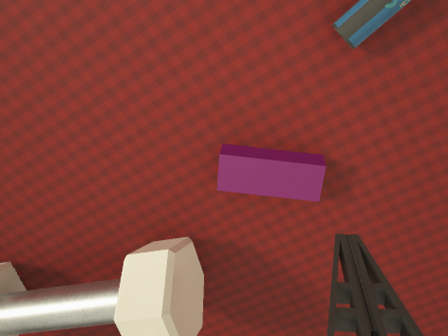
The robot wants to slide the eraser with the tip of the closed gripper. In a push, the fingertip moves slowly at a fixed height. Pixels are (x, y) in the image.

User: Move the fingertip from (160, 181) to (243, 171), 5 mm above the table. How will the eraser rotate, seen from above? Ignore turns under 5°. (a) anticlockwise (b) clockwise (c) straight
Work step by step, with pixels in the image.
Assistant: In the image, it goes mostly right.
The center of mass is at (270, 172).
The push's line passes through the center of mass.
Pushing right, through the center of mass, slides it with almost no turn.
Answer: c
